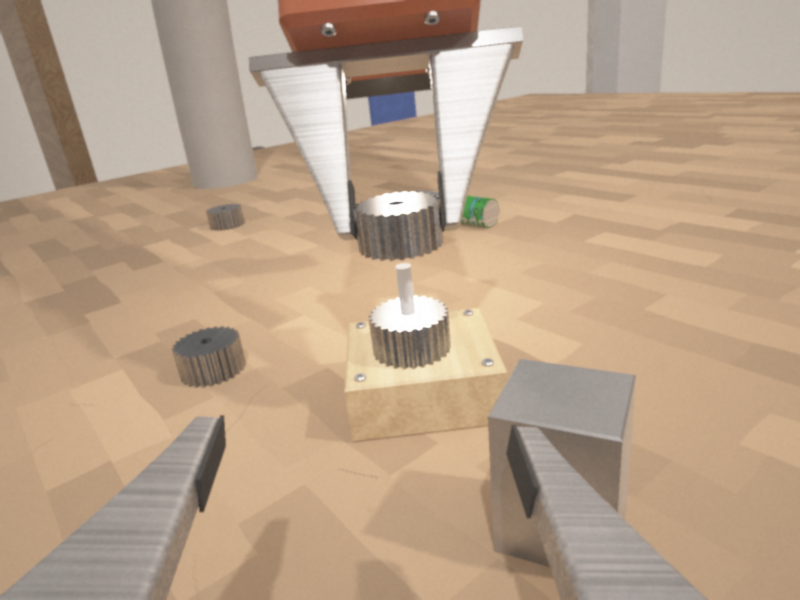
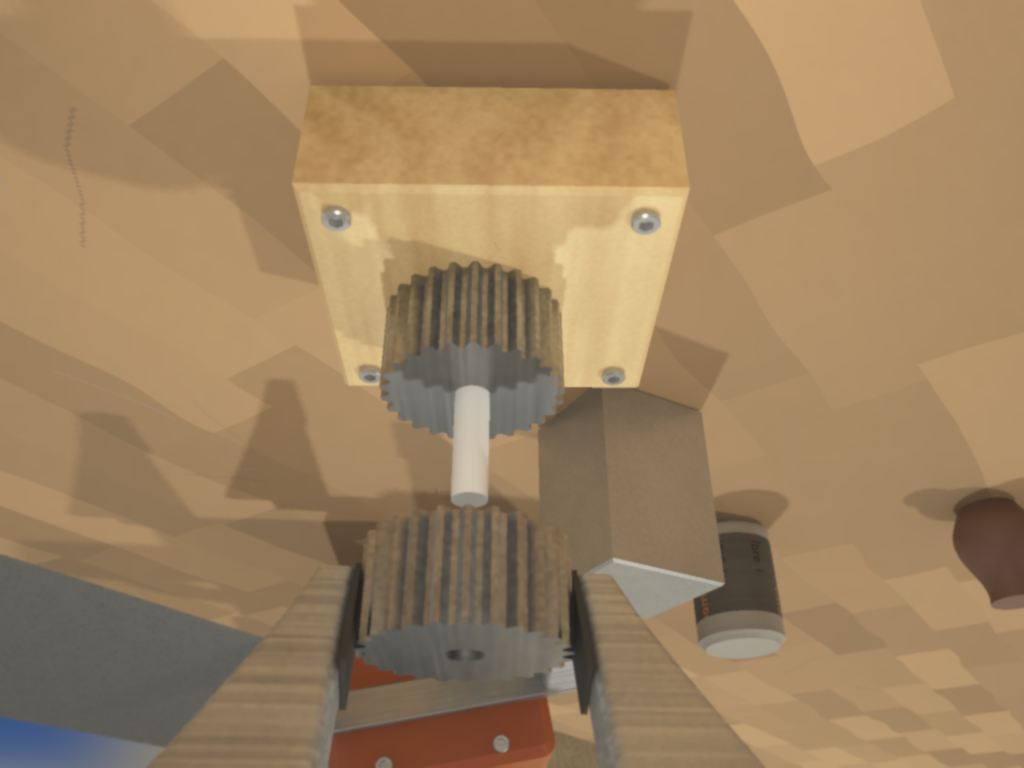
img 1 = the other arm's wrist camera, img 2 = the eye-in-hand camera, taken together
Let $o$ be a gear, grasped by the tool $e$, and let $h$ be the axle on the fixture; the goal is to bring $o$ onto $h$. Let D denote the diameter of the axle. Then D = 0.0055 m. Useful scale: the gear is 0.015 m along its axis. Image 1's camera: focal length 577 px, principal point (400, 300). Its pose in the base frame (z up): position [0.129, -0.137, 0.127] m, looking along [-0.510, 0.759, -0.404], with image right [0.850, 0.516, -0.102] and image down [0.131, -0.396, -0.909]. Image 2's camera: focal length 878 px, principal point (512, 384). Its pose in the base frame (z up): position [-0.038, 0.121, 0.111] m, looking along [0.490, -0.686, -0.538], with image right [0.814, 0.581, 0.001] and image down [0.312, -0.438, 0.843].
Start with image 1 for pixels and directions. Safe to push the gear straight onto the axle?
Yes. It's lined up and straight, so slide it straight on.
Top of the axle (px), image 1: (403, 266)
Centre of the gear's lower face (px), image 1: (400, 246)
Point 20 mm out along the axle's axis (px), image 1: (397, 210)
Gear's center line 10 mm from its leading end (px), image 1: (397, 217)
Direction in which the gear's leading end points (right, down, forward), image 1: [0.11, 0.91, 0.41]
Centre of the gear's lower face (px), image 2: (468, 547)
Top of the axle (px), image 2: (469, 500)
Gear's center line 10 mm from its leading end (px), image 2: (465, 617)
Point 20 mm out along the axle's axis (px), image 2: (465, 636)
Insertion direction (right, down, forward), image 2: [0.00, -0.84, 0.54]
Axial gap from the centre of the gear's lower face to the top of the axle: 7.4 mm
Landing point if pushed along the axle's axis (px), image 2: (469, 500)
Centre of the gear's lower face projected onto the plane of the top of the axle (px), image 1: (403, 266)
